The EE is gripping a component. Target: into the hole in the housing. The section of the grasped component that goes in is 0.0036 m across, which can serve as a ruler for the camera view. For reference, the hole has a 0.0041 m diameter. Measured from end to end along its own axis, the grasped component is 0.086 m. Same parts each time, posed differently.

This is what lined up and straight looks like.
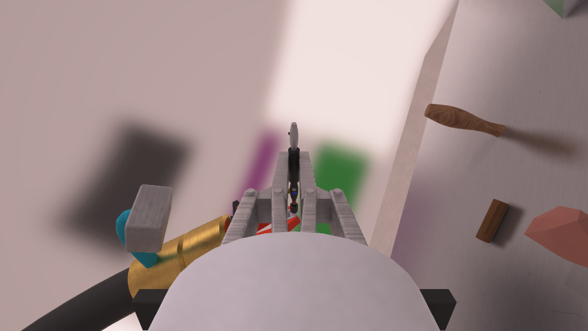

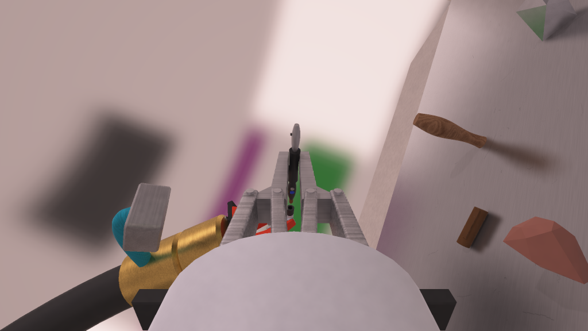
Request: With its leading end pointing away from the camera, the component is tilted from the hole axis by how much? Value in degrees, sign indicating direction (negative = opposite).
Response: 2.0
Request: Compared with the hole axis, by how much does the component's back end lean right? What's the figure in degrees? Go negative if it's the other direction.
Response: -0.7
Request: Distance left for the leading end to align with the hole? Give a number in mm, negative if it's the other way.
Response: 0.1
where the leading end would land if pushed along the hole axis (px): (290, 207)

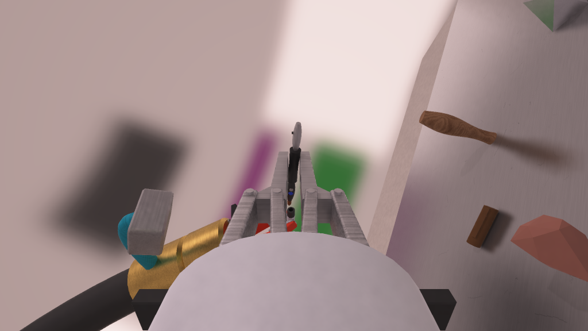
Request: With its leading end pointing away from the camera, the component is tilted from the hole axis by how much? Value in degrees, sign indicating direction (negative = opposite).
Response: -0.7
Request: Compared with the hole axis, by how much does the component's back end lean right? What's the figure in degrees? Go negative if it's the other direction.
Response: 3.9
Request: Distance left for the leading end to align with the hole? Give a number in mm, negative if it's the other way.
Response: -1.9
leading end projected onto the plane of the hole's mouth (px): (288, 211)
